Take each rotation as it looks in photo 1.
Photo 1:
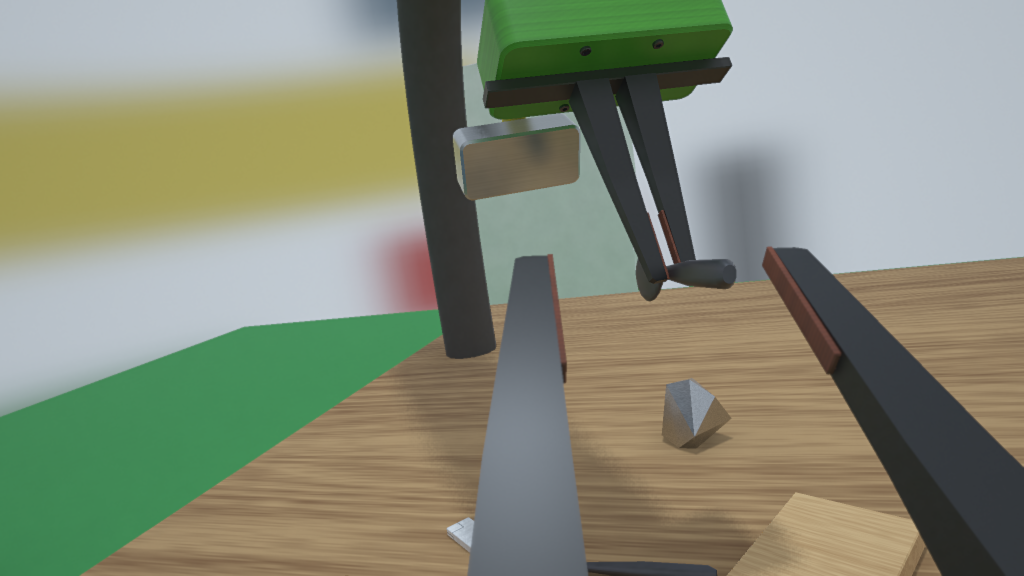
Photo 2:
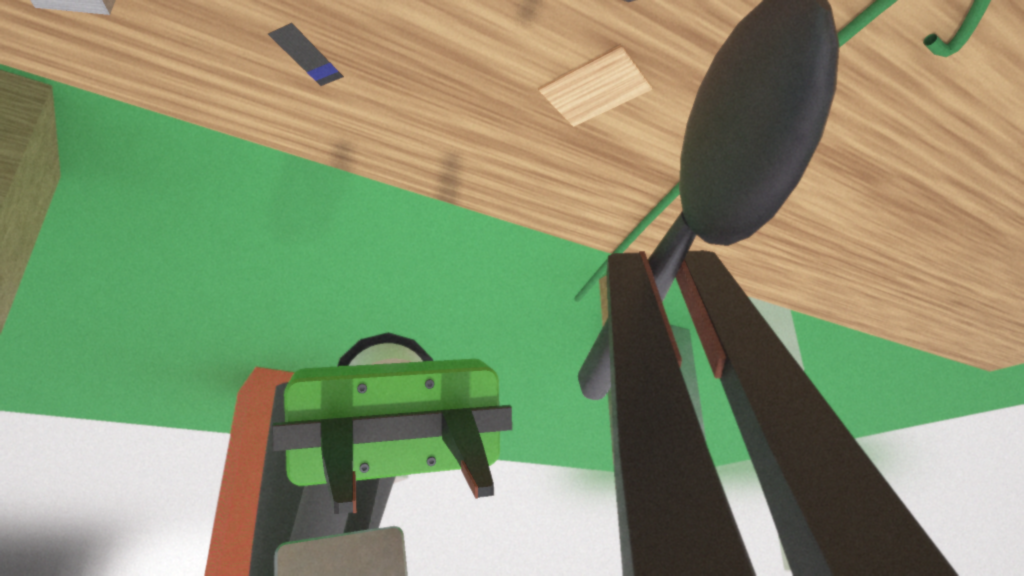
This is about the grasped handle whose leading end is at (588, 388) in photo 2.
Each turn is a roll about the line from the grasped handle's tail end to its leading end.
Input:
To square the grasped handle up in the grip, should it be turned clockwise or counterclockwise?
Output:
Counterclockwise
